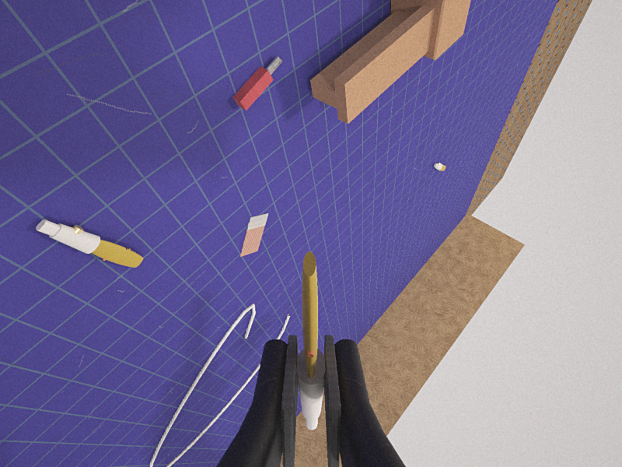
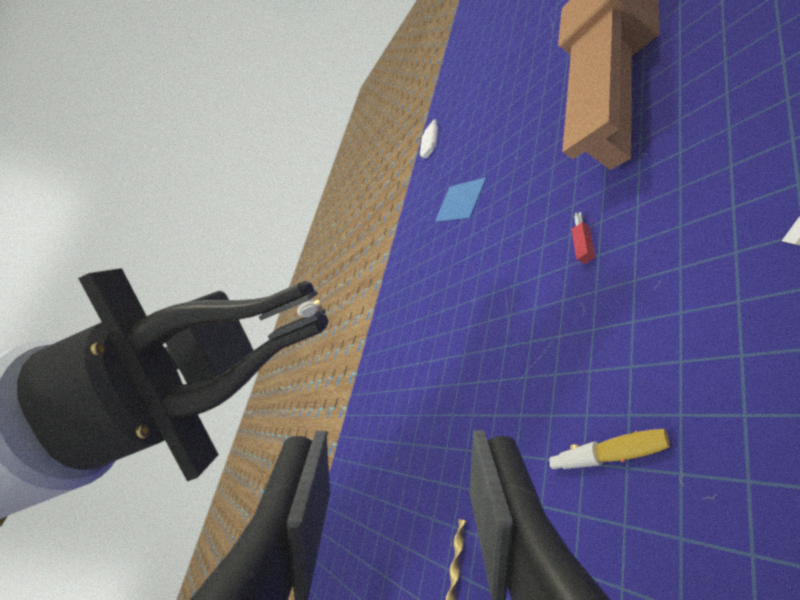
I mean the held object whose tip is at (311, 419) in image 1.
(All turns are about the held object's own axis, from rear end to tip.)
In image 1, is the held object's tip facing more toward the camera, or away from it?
Away
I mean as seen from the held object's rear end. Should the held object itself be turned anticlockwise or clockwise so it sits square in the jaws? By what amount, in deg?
0 degrees
